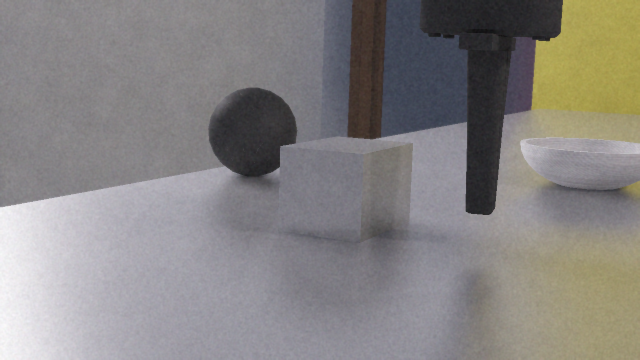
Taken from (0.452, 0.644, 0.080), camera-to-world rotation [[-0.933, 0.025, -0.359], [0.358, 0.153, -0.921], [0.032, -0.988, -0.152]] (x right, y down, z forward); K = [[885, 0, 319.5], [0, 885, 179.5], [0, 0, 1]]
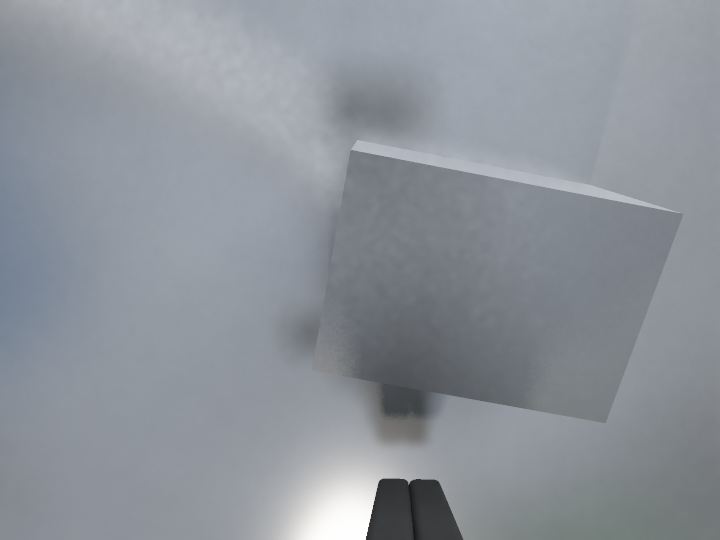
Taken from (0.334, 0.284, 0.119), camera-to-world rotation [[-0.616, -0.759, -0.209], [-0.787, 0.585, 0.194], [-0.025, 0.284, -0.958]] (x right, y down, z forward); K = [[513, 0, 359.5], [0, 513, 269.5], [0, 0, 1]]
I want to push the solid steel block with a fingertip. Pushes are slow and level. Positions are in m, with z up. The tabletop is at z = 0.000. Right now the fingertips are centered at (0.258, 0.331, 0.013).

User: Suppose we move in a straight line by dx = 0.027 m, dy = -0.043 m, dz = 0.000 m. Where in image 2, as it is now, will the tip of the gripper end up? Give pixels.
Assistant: (493, 315)

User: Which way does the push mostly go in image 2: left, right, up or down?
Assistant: up

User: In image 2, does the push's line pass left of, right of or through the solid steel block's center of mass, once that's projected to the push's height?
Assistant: Right of it

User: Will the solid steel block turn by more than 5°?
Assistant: Yes.
